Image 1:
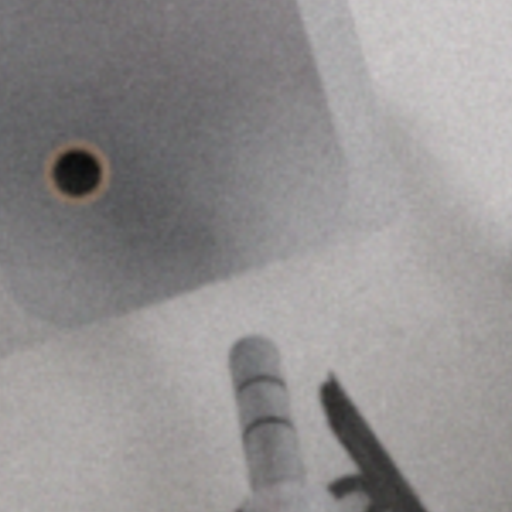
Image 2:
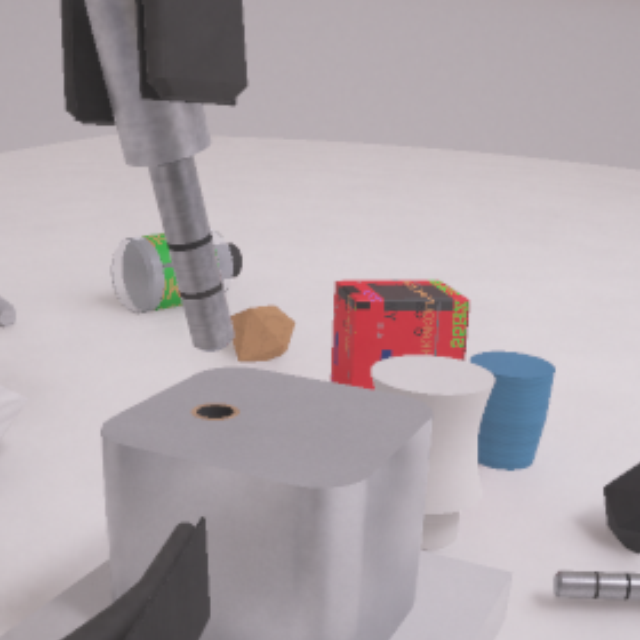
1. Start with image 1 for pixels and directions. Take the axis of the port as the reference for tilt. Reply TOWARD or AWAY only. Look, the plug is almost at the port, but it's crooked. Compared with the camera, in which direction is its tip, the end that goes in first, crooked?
TOWARD

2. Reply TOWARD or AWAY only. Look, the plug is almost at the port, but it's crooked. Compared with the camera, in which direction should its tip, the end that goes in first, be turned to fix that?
AWAY

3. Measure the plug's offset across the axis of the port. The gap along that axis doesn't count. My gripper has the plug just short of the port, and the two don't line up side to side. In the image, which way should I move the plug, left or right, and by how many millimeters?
Left, 16 mm

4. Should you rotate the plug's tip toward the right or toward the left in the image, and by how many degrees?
Toward the left, 4°

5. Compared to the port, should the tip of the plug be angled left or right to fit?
Left.

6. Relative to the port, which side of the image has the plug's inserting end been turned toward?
Right

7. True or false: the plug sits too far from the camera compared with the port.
True

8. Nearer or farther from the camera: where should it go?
nearer

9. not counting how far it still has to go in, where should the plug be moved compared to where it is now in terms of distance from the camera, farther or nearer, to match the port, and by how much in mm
nearer, 23 mm
